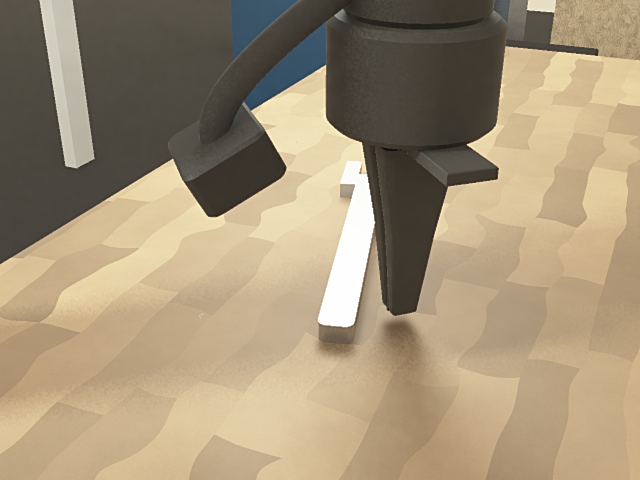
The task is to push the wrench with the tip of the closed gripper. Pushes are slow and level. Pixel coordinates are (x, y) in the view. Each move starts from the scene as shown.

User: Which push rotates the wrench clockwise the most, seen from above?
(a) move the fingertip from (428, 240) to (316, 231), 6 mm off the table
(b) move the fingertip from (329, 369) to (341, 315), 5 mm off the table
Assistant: (a)

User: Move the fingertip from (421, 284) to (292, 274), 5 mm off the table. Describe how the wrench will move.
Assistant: It slides, and turns clockwise by about 25° (seen from above).

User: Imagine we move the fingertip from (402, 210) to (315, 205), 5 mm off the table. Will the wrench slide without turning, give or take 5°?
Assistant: No

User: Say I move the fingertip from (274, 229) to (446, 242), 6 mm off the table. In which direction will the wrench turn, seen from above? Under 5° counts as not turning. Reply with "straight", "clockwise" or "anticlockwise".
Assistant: anticlockwise

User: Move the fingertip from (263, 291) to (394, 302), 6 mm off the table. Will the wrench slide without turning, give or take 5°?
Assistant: No.
